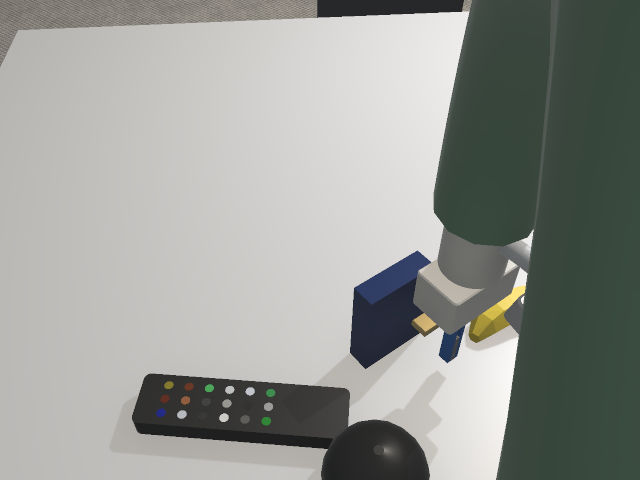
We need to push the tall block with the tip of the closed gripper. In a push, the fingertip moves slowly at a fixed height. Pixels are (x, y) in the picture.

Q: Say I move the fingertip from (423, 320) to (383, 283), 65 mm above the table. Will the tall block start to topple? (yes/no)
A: yes
